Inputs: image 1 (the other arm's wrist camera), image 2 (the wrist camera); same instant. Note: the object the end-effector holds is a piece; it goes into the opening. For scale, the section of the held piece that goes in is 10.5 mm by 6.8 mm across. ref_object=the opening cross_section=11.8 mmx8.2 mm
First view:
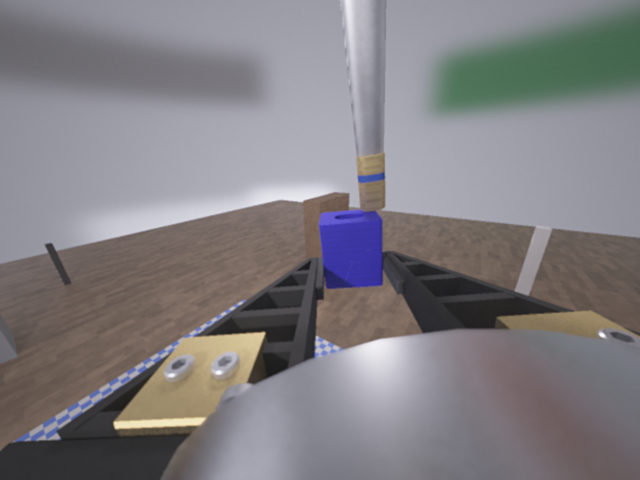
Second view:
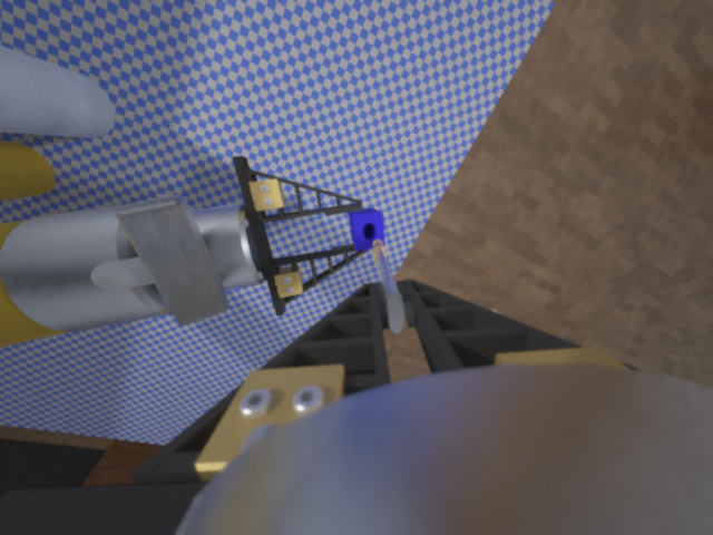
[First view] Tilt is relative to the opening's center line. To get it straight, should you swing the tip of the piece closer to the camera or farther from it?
closer
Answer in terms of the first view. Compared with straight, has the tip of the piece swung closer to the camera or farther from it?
farther
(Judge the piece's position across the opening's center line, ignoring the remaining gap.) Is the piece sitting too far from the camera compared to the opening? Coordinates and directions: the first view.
Yes
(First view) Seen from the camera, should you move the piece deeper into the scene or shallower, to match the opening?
Shallower
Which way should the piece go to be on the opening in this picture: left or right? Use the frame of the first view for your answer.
left
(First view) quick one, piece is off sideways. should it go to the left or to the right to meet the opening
to the left
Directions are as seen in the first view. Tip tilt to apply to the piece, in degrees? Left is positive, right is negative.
+2°
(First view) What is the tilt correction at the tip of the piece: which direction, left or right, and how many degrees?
Left, 2°
